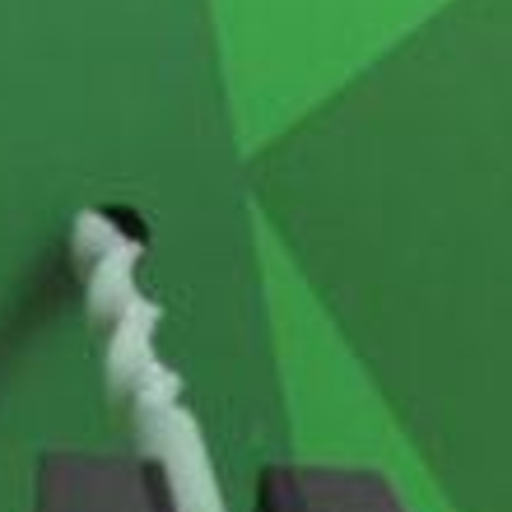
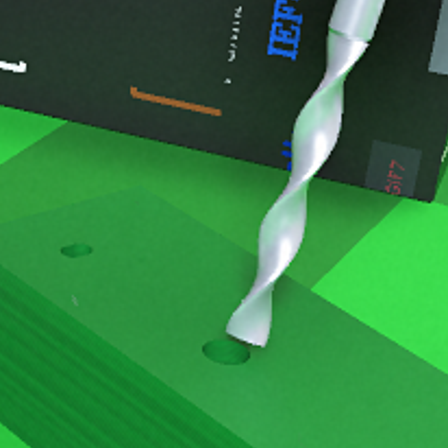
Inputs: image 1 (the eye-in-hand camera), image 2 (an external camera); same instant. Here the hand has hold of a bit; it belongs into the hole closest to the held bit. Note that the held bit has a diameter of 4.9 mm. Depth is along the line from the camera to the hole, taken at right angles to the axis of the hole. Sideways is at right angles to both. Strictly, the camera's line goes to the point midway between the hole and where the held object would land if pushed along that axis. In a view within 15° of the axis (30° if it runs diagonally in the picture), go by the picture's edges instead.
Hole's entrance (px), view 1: (113, 240)
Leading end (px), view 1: (101, 237)
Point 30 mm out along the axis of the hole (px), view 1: (287, 346)
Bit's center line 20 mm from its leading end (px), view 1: (129, 338)
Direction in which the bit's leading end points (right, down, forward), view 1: [-0.03, -0.29, 0.96]
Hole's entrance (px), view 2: (226, 352)
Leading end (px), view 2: (245, 338)
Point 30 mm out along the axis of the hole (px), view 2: (264, 113)
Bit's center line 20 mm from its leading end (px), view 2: (301, 174)
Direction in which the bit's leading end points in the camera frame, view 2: [-0.27, 0.92, 0.27]
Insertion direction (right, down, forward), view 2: [-0.07, 0.88, 0.47]
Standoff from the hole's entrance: 2.1 mm
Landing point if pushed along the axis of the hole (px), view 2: (242, 353)
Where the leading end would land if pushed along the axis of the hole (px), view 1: (91, 230)
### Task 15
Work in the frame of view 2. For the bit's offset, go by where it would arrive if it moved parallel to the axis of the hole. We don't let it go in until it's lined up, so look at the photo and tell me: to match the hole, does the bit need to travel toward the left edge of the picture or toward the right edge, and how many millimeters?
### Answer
Toward the left edge, 1.9 mm
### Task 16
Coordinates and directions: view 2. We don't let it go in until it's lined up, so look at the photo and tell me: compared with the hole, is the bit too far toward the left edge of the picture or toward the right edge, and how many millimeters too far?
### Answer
Toward the right edge, 1.9 mm
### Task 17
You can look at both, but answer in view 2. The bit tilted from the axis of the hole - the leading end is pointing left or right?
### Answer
Left
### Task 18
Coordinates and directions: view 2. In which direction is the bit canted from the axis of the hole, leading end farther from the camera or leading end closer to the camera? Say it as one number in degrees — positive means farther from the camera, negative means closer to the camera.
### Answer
-14
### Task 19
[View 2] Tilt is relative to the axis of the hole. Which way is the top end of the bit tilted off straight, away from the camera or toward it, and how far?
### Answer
Away from the camera, 14 degrees
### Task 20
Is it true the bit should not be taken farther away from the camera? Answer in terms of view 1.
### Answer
No
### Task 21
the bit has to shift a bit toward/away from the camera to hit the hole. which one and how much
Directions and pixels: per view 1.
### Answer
away, 1.9 mm
